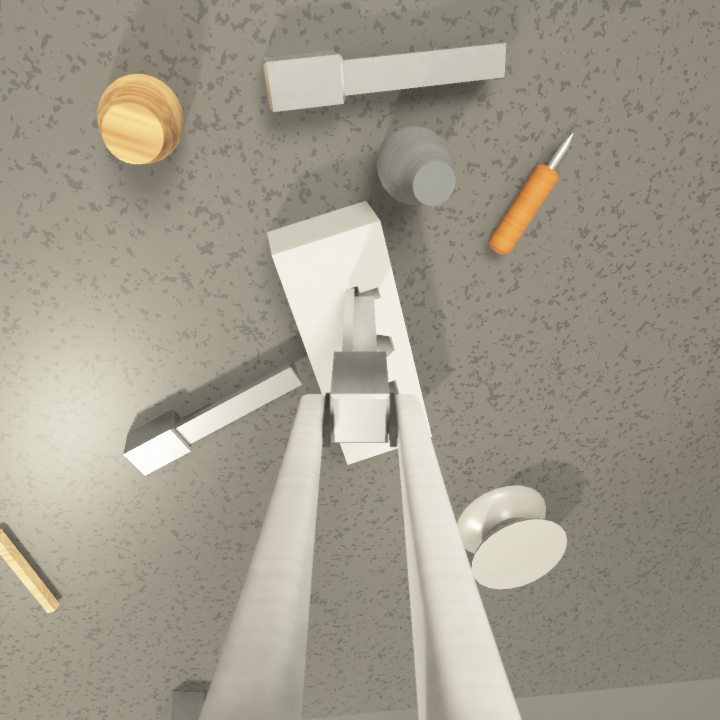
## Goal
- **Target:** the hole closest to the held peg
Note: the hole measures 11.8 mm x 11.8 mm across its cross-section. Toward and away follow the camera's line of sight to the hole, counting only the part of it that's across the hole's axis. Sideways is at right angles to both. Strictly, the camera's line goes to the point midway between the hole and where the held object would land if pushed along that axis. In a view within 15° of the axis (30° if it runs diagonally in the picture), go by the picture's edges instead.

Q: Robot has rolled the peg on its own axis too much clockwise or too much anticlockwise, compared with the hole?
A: clockwise
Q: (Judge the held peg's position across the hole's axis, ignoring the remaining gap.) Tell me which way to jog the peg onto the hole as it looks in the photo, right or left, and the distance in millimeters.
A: Right, 3 millimeters
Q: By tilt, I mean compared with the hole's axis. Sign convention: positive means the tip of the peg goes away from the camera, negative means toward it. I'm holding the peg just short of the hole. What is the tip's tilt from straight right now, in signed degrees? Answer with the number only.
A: 9
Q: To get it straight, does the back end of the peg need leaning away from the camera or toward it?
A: Away from the camera
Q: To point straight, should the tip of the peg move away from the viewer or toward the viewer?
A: toward
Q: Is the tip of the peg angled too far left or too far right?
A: Too far right
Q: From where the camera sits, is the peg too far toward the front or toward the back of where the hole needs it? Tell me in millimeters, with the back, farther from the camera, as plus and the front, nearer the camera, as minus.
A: -2 mm
